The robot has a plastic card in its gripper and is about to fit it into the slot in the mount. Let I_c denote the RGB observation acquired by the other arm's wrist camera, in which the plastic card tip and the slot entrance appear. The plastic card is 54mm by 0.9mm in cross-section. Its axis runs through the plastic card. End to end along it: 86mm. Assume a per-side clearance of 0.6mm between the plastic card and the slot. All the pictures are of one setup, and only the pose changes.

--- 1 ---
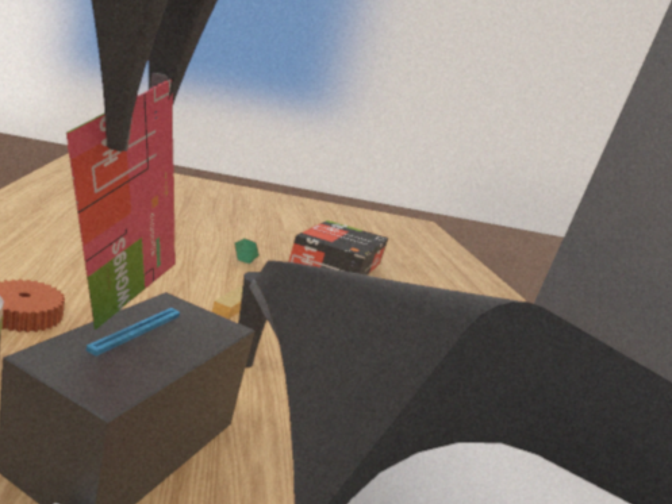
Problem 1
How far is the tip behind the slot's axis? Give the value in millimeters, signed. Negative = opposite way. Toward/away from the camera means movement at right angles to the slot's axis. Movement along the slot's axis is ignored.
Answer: 8
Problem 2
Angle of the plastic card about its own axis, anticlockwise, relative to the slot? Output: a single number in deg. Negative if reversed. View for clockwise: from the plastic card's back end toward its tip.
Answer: -1.1
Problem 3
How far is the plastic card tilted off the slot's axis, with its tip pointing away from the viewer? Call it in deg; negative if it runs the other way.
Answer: 17.8
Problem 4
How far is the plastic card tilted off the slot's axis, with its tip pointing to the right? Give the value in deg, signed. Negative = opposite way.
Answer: 10.1
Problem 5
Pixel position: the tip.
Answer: (137, 295)
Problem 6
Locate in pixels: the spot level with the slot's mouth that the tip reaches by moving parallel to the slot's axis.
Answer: (133, 318)
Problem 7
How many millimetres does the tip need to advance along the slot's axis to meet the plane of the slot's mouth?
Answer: 11 mm

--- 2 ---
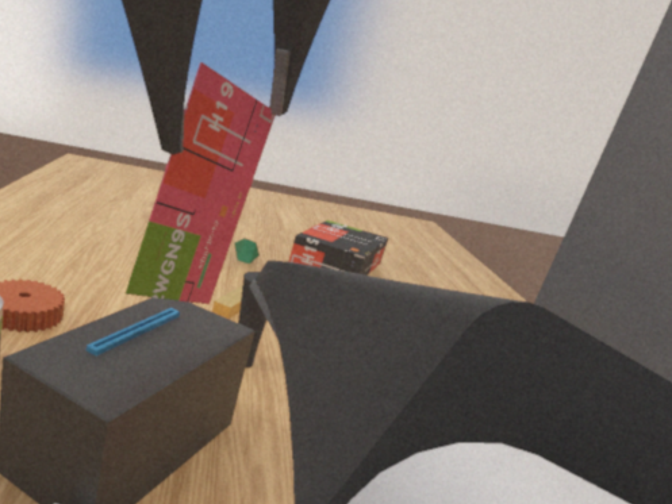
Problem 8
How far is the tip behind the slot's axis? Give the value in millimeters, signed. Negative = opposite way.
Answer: -8
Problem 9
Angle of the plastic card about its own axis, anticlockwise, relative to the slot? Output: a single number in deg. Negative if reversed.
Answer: -9.0
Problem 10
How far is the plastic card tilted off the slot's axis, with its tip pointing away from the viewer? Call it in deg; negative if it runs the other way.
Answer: -14.0
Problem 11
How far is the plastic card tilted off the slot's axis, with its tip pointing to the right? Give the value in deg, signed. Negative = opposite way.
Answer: -8.4
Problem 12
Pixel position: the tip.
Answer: (170, 299)
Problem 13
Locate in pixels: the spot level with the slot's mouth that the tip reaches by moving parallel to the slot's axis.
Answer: (163, 340)
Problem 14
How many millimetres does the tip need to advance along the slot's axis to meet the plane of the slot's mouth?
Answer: 19 mm

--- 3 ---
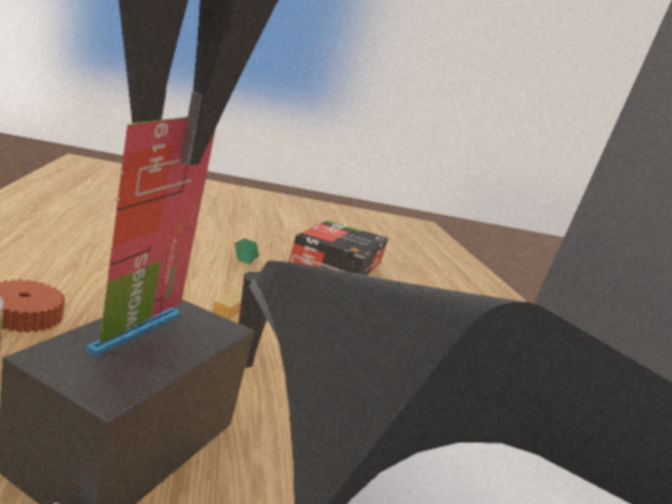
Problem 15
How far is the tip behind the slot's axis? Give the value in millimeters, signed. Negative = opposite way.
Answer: -1
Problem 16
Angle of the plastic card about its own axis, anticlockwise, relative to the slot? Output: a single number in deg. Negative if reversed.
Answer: -1.3
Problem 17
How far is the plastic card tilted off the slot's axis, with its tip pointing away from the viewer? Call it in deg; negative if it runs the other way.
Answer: 5.5
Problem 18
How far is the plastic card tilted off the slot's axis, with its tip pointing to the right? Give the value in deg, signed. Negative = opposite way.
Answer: 0.2
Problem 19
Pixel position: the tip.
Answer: (143, 321)
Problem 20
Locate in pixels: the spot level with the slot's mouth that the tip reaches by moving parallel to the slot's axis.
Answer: (142, 329)
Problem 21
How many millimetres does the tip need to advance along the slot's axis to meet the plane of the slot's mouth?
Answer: 4 mm

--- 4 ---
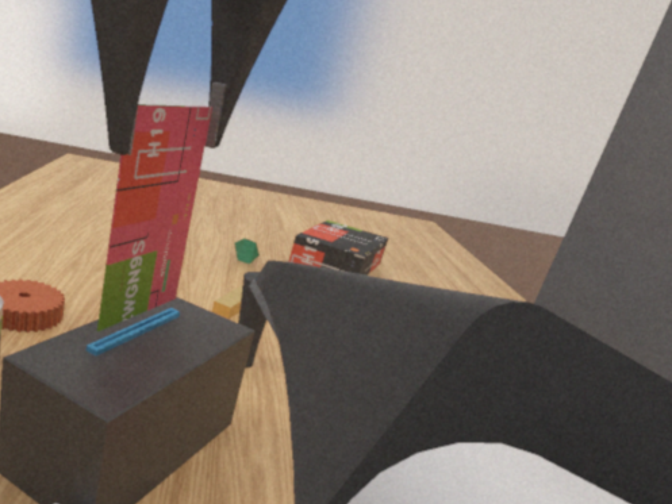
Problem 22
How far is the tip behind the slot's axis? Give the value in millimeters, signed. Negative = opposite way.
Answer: 0
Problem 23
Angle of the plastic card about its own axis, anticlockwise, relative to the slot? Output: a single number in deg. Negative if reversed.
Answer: 0.0
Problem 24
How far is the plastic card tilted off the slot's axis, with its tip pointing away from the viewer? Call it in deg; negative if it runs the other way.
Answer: 0.0
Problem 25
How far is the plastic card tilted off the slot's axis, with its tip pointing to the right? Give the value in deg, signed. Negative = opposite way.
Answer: 0.0
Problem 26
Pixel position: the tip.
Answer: (139, 313)
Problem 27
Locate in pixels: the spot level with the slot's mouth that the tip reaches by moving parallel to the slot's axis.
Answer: (137, 326)
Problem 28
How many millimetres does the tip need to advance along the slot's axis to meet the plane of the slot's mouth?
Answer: 6 mm
